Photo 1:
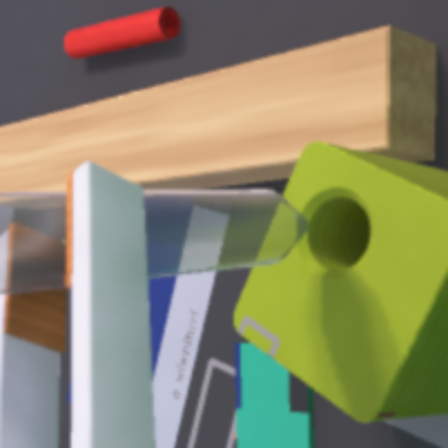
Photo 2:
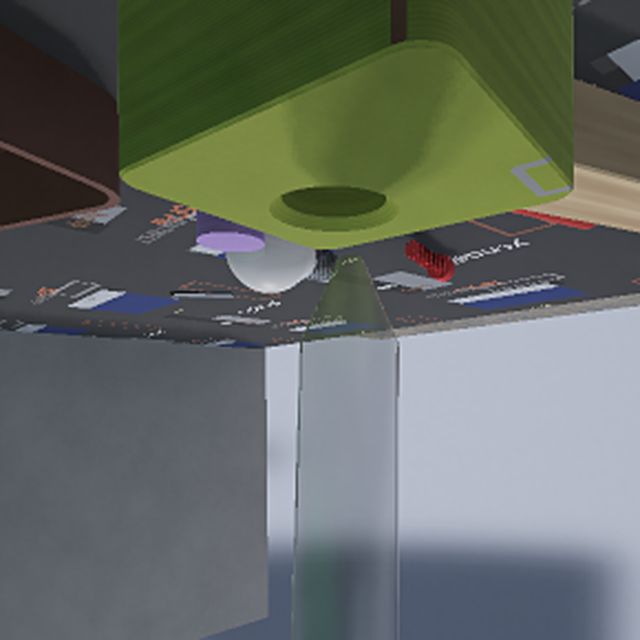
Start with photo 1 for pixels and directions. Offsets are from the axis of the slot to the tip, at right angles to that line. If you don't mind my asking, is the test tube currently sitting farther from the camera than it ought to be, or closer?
farther
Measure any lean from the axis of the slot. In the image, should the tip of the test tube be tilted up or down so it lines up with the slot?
down
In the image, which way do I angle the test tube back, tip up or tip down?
Tip down
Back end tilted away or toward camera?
toward
